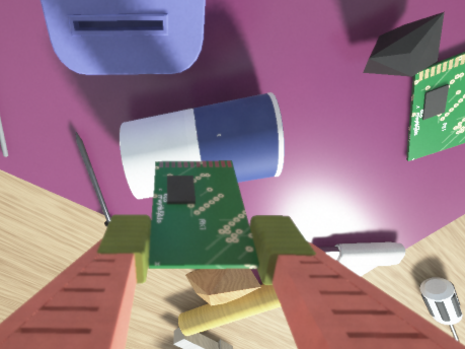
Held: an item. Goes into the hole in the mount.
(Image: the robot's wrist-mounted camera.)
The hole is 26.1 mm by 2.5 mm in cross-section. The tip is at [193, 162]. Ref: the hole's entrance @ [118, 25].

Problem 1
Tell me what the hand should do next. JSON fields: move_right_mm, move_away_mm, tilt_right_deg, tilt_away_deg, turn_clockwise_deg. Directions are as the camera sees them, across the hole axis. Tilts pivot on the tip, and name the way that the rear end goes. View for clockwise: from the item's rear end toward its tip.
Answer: {"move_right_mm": -27.8, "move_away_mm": -31.4, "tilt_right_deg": -1, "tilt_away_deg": -2, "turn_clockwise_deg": 0}

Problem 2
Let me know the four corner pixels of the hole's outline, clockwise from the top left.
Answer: [72, 21], [163, 20], [163, 30], [74, 31]

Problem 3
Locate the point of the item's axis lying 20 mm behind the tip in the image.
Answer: [197, 201]

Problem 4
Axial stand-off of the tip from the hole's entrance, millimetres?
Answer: Can't tell exactly when looking along the axis: about 10 to 22 mm. A look from the side would help.

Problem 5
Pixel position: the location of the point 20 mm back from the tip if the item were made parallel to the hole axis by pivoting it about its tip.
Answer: [196, 199]

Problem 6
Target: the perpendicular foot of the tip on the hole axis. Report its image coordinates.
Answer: [109, 37]

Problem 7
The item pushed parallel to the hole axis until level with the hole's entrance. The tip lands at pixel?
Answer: [191, 140]
